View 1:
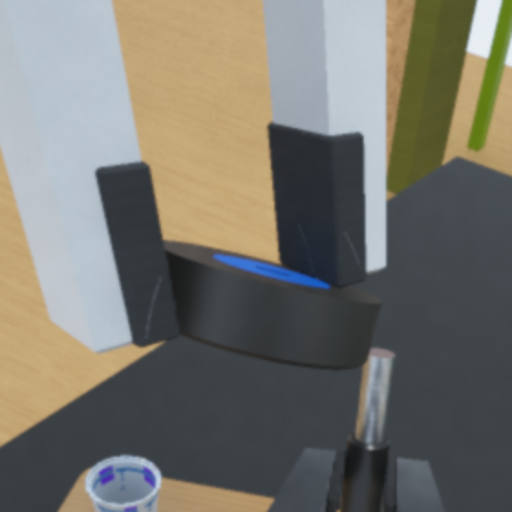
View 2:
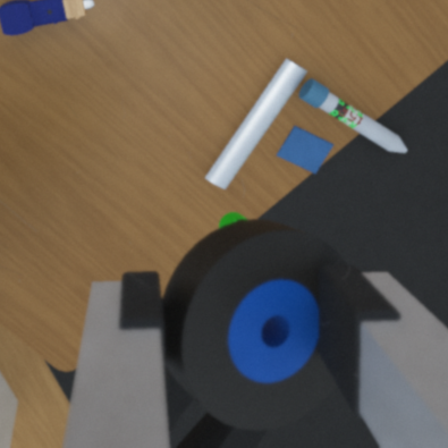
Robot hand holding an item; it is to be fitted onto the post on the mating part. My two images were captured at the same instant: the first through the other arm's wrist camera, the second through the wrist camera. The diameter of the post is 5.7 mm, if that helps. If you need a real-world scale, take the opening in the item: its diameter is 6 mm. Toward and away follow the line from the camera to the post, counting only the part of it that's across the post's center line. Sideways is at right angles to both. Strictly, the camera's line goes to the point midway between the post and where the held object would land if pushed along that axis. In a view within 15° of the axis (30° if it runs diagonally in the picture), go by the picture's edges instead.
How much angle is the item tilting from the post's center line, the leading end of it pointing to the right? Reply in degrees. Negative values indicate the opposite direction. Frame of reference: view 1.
-8
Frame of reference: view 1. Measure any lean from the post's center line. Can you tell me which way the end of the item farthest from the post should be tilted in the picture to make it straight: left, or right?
Left
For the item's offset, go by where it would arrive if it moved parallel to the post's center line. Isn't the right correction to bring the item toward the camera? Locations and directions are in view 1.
No
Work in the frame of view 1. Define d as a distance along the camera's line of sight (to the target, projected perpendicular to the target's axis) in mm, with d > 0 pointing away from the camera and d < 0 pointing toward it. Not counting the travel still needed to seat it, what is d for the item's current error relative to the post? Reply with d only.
-12
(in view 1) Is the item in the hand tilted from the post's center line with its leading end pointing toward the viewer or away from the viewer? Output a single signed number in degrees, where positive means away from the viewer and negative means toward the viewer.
-8
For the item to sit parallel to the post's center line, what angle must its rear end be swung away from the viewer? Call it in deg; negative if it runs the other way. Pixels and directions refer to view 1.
-8
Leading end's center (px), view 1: (259, 336)
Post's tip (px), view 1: (380, 353)
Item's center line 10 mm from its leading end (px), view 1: (271, 276)
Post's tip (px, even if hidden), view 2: (350, 315)
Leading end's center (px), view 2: (245, 312)
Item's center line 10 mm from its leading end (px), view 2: (272, 329)
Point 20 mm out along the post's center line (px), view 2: (402, 355)
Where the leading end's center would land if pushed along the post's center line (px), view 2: (237, 304)
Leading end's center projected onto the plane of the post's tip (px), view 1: (258, 361)
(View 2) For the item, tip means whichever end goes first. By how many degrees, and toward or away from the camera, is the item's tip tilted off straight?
7 degrees, toward the camera.
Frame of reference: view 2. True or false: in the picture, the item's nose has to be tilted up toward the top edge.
True
